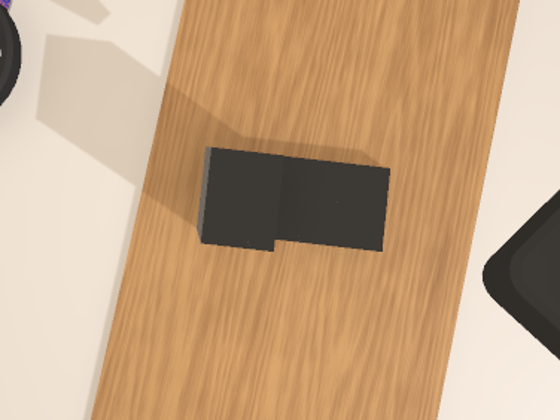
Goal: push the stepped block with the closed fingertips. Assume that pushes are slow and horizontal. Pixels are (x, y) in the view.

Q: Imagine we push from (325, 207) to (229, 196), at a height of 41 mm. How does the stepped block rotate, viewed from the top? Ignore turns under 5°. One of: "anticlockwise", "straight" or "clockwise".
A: straight

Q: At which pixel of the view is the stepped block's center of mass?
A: (259, 196)

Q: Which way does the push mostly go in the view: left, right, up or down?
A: left
